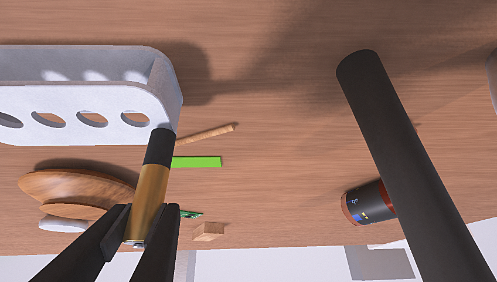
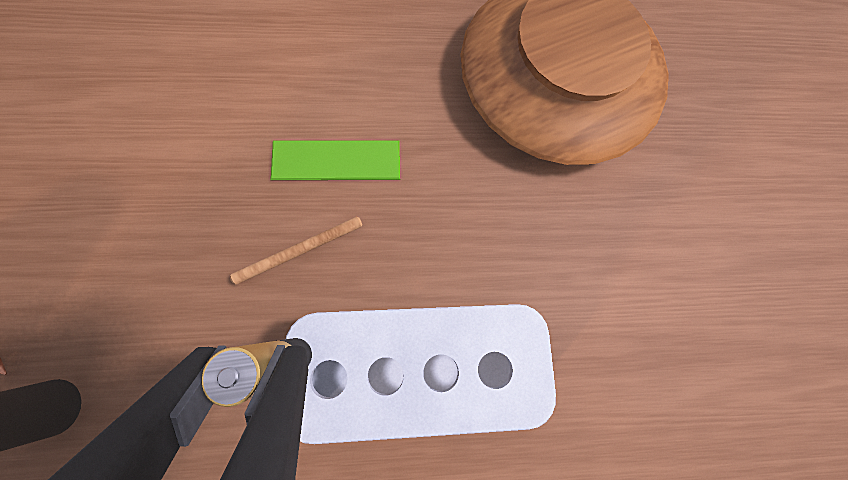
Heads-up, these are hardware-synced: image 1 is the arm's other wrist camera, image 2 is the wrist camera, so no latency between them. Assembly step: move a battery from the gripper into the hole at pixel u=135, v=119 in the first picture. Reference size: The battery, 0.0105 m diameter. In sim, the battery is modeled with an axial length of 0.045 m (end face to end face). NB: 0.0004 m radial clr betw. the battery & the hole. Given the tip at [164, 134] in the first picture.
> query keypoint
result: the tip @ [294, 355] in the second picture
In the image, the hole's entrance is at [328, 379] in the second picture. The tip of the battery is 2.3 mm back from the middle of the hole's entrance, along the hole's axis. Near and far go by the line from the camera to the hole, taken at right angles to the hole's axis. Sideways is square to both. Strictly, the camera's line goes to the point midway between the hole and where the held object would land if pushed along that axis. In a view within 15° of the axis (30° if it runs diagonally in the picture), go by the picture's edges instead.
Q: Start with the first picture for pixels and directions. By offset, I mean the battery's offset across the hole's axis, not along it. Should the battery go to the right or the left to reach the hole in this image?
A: The left
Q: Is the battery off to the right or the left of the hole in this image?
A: The right
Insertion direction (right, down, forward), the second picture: [-0.07, 0.21, 0.97]
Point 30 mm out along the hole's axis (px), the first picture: [112, 188]
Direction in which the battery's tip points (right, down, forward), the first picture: [-0.03, -0.84, 0.53]
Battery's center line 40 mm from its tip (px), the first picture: [142, 230]
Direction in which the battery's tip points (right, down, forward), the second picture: [-0.08, 0.22, 0.97]
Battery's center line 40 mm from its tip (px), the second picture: [239, 373]
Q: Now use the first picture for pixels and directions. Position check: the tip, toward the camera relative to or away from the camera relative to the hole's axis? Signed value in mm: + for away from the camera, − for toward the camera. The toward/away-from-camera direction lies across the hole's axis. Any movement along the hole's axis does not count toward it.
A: 2.3
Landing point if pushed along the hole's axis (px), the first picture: [165, 129]
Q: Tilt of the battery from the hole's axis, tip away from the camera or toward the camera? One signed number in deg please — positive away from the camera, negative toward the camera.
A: -1
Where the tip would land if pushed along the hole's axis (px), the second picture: [296, 355]
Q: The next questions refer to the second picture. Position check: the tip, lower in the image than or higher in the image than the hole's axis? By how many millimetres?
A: Higher, 7.2 mm
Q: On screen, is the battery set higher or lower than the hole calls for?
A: higher
